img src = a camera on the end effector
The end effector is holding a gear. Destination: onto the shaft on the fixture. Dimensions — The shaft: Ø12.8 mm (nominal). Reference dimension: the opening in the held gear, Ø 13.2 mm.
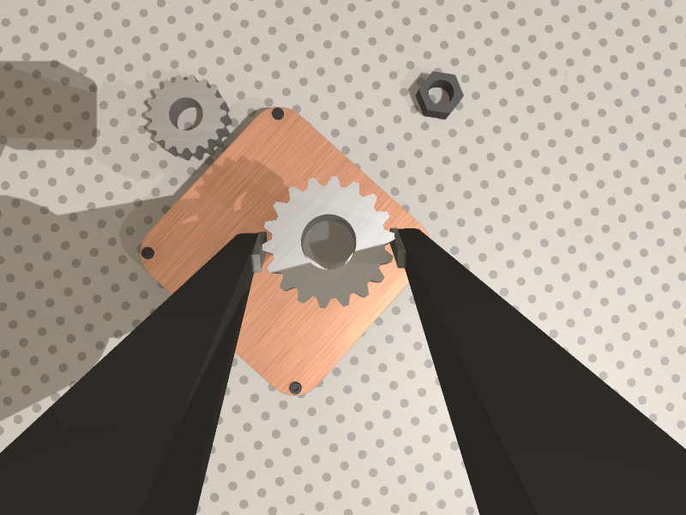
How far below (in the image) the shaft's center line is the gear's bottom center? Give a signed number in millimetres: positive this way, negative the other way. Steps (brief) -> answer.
Bottom at (328, 245), shaft at (332, 239)
Gap along the axis ≈ 3.1 mm
Pushed straight on, it lands at (328, 246)
Its miss has a component of 7.5 px toward the bottom of the picture
Scale that way ≈ 3.78 px/mm
Offset = 7.5 / 3.78 = 2.0 mm
Final answer: 2.0
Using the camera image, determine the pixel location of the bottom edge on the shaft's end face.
(332, 263)
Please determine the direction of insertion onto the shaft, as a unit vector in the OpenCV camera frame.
[-0.03, 0.05, 1.00]
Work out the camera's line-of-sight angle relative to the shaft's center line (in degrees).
5
